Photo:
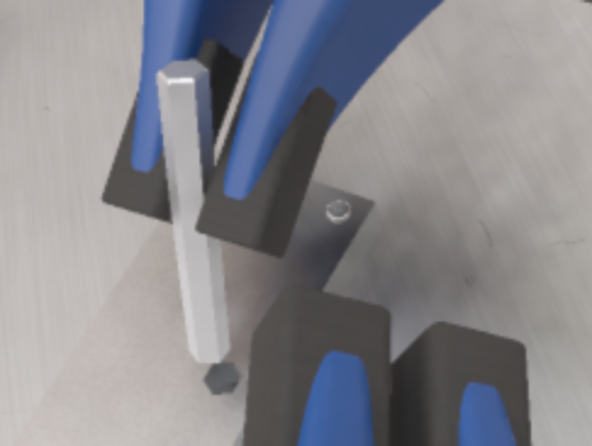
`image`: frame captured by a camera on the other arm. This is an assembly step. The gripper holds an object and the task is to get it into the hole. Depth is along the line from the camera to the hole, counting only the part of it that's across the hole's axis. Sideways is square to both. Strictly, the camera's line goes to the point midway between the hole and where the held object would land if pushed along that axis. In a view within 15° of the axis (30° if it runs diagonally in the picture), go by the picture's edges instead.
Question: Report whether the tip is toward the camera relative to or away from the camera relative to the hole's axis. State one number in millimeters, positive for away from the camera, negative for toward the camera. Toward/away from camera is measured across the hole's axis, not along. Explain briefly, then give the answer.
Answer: Tip at [210, 351], hole at [222, 378]
Gap along the axis ≈ 10.1 mm
Pushed straight in, it lands at [222, 378]
Its miss has a component of 0.0 px away from the camera
Scale that way ≈ 4.75 px/mm
Offset = 0.0 / 4.75 = 0.0 mm
Answer: 0.0
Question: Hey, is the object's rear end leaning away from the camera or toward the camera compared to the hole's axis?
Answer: away
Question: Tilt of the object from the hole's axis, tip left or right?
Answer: left
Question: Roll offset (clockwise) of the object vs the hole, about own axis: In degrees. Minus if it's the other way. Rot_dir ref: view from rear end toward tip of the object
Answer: -2
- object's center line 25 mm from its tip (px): [197, 237]
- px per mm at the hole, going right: 5.5
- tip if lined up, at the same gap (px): [210, 351]
